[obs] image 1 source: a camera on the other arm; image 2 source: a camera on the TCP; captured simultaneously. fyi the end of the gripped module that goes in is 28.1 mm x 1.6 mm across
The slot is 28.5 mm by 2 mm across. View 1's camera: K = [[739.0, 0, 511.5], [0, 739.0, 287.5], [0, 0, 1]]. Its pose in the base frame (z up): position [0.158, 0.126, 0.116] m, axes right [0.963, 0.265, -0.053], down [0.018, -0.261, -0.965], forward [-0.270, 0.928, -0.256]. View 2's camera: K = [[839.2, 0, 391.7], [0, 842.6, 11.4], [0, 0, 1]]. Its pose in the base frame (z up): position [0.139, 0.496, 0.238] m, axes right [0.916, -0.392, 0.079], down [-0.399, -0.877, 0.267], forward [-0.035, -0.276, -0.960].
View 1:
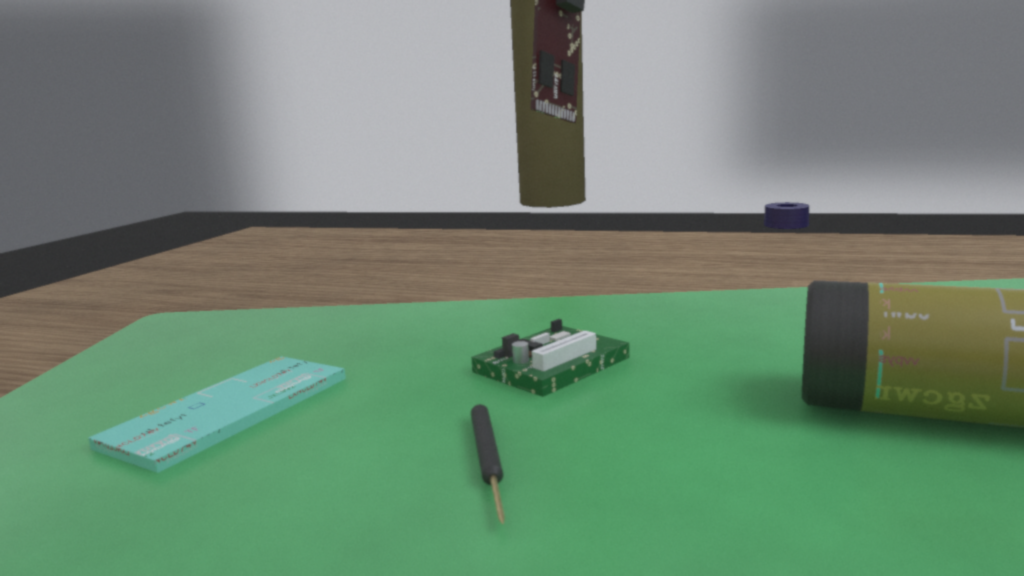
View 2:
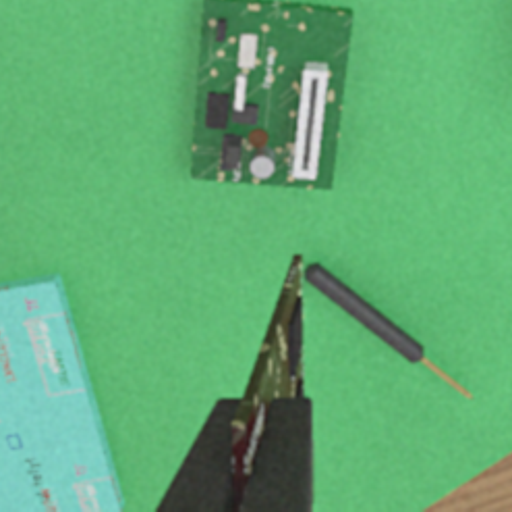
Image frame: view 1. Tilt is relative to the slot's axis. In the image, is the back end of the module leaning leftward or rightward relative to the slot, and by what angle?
Rightward, 5°
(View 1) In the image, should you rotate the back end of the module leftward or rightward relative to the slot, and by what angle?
Leftward, 5°
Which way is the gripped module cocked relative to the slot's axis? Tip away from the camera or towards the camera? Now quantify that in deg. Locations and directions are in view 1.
Towards, 14°
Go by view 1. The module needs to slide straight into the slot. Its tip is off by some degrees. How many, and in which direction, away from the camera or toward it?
14 degrees, toward the camera.
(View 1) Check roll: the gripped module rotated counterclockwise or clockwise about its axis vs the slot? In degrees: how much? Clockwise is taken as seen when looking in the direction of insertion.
Counterclockwise, 8°
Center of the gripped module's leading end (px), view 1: (554, 116)
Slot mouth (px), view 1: (564, 342)
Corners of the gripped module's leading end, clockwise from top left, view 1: (530, 109), (533, 109), (576, 123), (572, 123)
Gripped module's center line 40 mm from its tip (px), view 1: (558, 12)
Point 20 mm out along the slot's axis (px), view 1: (563, 295)
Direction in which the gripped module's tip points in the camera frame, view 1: [-0.04, 1.00, 0.02]
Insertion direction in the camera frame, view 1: [0.05, 0.97, 0.26]
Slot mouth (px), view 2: (310, 125)
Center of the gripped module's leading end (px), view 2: (299, 331)
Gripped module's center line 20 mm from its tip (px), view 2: (285, 383)
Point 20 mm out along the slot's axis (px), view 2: (308, 155)
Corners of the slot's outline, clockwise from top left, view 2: (311, 78), (318, 78), (308, 171), (301, 170)
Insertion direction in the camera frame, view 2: [-0.08, -0.27, 0.96]
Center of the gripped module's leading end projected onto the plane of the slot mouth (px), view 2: (308, 127)
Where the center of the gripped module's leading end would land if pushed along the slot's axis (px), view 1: (562, 342)
